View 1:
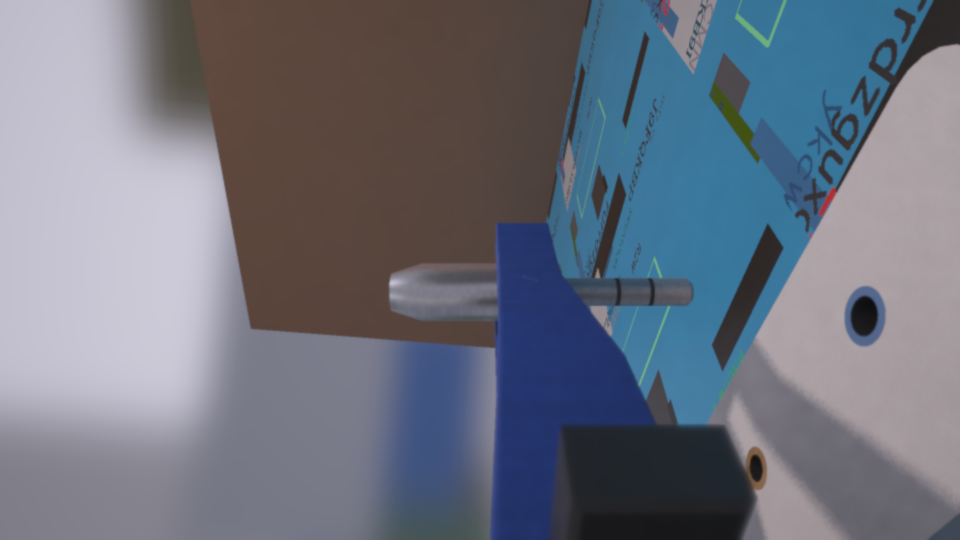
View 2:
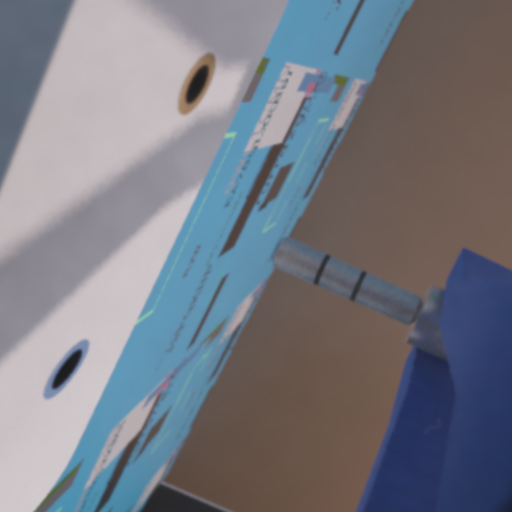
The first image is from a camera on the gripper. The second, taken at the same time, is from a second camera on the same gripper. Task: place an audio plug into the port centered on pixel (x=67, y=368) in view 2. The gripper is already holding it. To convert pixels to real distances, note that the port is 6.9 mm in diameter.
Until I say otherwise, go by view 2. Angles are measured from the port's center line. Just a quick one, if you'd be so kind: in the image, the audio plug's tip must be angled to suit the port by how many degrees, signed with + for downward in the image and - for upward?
-4°
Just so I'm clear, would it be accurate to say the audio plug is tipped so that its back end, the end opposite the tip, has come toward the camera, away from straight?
Yes
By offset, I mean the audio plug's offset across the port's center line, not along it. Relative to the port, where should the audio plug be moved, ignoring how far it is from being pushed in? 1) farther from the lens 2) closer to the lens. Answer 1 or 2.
2
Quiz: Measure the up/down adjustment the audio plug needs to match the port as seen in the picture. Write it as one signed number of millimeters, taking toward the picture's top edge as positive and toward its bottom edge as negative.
-33.4 mm
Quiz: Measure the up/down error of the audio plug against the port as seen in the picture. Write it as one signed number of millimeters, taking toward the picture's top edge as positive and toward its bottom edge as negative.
+33.4 mm
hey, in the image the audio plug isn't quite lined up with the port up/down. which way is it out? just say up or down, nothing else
up
